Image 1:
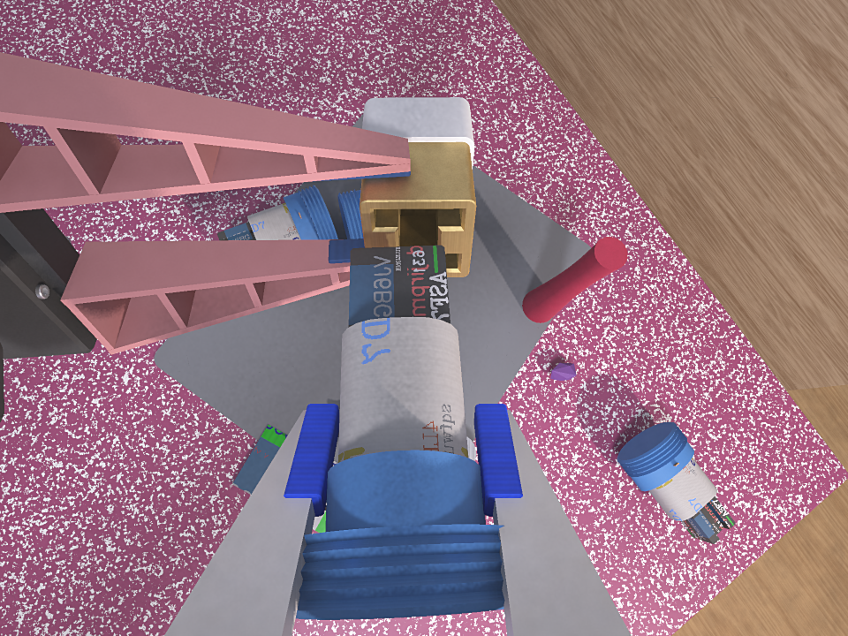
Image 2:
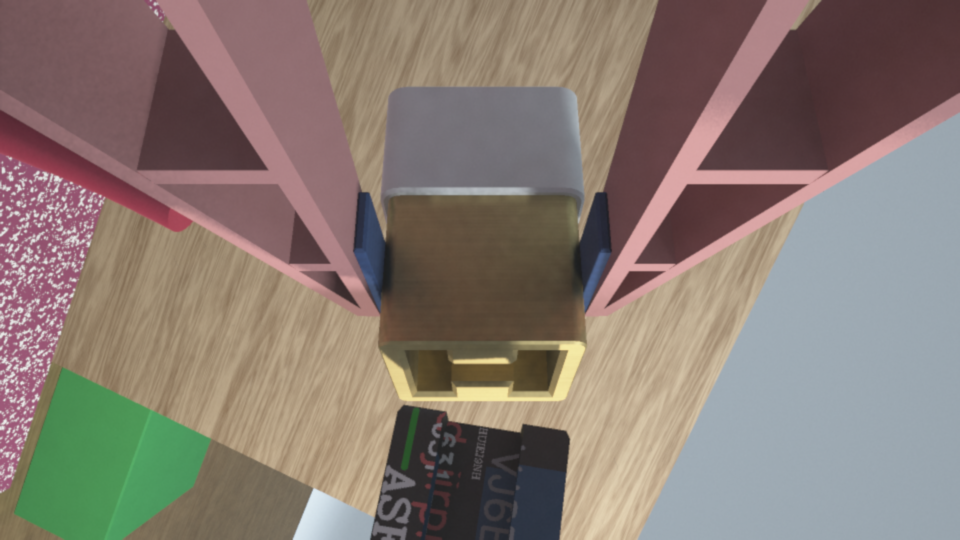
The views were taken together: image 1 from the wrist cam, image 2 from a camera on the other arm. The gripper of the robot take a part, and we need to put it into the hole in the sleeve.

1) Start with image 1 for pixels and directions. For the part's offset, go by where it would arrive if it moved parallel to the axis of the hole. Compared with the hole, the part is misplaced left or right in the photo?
Left
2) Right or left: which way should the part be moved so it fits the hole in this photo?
right
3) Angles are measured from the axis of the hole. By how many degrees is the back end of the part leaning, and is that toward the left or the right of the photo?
2°, toward the right.
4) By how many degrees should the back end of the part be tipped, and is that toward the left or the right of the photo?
2°, toward the left.
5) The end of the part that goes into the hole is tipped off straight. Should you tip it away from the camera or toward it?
away
